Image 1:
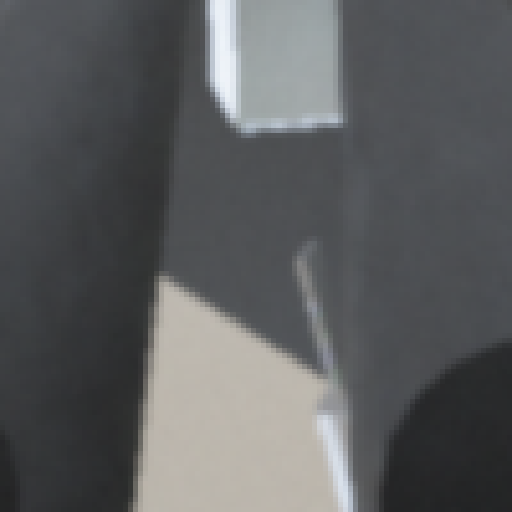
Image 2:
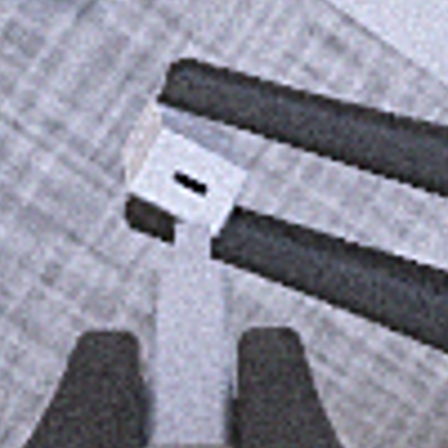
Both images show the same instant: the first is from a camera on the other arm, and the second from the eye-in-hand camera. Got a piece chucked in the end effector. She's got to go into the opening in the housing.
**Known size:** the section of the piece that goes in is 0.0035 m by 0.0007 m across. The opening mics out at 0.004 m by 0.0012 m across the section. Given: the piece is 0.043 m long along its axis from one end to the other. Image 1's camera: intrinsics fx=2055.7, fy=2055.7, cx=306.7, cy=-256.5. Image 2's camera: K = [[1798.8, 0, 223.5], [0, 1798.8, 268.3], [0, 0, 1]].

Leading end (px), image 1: (307, 249)
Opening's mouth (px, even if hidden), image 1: (277, 105)
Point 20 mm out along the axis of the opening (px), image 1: (285, 366)
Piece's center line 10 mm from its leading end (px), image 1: (341, 374)
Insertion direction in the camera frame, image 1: [-0.03, -0.99, -0.13]
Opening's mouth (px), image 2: (190, 183)
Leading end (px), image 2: (193, 224)
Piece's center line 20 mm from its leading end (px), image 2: (191, 321)
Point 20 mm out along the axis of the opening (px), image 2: (204, 228)
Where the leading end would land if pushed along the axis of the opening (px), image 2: (185, 200)
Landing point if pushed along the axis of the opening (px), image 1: (303, 105)
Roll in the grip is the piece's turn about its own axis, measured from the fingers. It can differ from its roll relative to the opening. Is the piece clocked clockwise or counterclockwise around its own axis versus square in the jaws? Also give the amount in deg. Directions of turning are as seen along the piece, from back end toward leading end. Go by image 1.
Hard to tell from this view: probably between 7° clockwise and 25° counterclockwise. A closer look or another angle would help.
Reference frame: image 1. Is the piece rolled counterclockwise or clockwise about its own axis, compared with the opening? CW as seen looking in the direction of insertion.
Counterclockwise
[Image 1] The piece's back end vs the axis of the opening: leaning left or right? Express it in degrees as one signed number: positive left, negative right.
-13
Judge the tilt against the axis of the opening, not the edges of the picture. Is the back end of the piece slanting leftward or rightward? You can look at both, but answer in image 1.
It slants rightward.
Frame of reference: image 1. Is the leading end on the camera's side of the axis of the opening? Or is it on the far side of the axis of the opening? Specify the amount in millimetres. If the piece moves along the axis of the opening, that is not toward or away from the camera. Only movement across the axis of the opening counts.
0.1 mm to the camera's side
